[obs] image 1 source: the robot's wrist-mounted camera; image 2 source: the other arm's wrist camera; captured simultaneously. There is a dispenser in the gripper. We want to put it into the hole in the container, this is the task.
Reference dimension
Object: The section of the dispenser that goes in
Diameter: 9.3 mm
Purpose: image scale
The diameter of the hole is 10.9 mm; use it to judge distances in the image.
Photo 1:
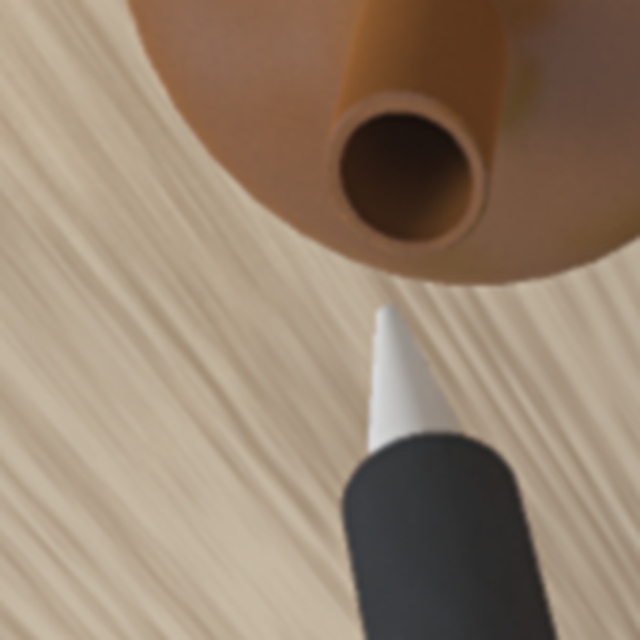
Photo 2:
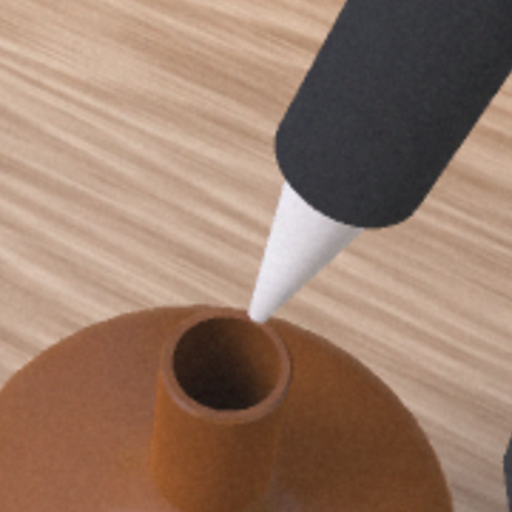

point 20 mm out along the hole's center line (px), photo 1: (379, 312)
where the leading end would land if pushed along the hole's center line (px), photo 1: (407, 221)
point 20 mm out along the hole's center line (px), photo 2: (244, 250)
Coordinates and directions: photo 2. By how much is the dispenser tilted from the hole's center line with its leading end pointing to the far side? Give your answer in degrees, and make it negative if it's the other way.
-5
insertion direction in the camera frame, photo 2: [-0.05, 0.51, 0.86]
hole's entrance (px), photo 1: (406, 178)
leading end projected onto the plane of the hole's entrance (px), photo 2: (244, 391)
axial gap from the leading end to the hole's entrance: 14.3 mm
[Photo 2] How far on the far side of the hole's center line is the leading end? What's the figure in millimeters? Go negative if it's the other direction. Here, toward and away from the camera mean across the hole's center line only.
-2.8
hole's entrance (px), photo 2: (226, 363)
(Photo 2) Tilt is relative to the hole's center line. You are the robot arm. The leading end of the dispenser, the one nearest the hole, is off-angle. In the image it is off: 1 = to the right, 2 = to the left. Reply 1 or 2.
2
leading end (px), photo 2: (258, 314)
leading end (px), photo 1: (388, 315)
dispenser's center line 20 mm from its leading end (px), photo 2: (340, 180)
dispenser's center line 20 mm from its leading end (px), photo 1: (426, 485)
